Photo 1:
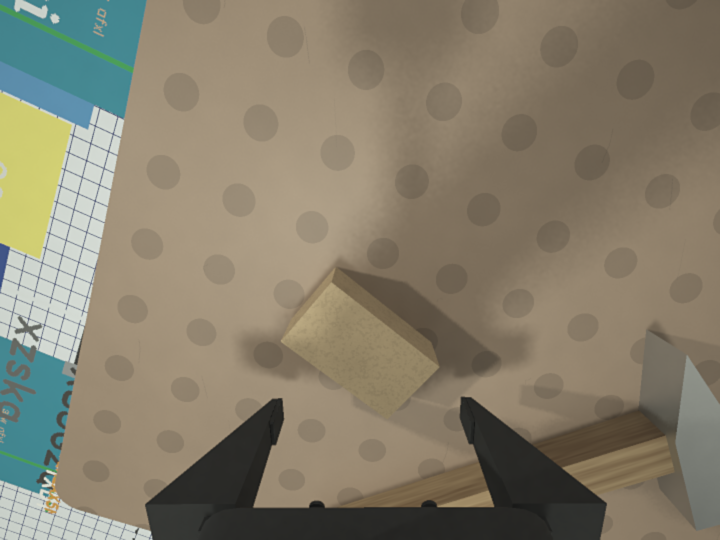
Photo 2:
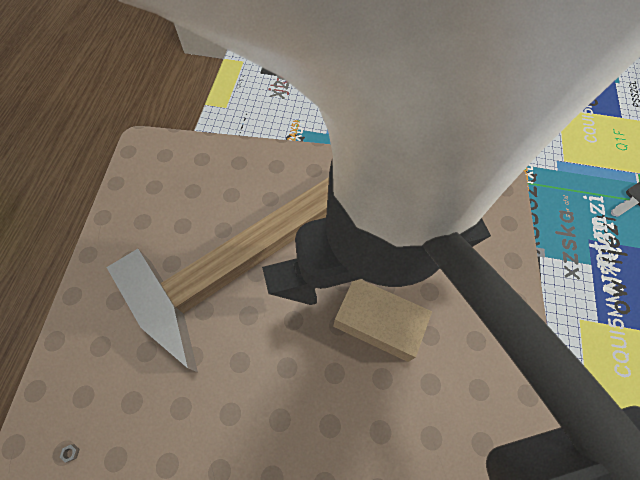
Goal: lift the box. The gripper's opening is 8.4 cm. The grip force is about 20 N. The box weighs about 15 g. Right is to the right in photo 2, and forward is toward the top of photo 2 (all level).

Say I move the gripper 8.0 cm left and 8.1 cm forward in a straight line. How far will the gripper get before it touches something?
All the way
